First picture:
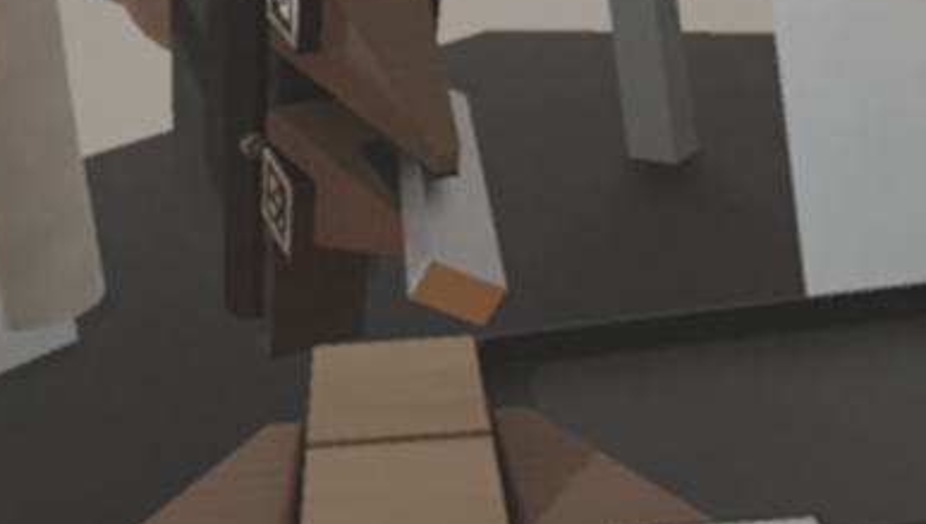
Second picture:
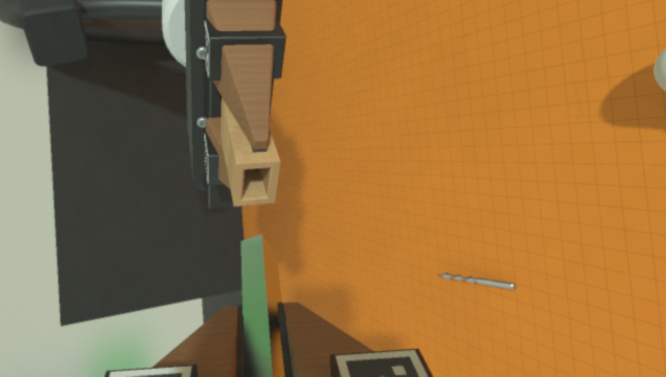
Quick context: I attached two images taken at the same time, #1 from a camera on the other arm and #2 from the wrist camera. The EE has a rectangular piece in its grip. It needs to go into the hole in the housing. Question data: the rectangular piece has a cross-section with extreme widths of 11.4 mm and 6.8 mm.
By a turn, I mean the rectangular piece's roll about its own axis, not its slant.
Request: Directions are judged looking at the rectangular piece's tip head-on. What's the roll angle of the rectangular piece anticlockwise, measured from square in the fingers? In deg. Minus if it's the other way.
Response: -22
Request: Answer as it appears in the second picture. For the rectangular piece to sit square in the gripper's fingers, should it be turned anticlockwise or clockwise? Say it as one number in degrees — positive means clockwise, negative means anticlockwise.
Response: 22
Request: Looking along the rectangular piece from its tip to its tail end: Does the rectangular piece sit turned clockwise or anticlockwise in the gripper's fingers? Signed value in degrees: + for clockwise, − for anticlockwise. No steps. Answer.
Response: 22
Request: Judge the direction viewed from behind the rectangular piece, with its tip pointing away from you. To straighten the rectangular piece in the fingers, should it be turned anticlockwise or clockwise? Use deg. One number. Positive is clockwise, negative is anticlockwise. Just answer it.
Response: 22
